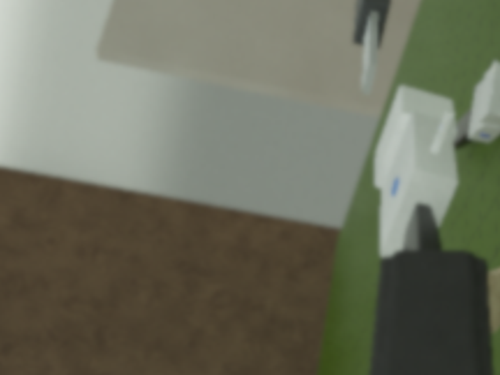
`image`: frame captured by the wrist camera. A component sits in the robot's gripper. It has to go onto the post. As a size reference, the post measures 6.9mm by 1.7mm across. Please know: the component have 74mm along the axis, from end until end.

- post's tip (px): (369, 79)

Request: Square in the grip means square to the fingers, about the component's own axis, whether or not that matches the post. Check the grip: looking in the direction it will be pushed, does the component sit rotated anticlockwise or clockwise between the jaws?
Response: It sits rotated clockwise between the jaws.
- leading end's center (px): (413, 127)
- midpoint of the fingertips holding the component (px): (432, 322)

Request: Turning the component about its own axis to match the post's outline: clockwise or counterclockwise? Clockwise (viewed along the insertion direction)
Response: counterclockwise
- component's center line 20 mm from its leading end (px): (416, 184)
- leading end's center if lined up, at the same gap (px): (367, 137)

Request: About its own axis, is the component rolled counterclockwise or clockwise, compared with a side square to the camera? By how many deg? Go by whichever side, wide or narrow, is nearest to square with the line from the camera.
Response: clockwise, 21°

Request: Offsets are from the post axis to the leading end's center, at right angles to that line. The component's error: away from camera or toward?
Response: Toward the camera.

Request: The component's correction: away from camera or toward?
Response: Away from the camera.
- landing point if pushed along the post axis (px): (410, 70)
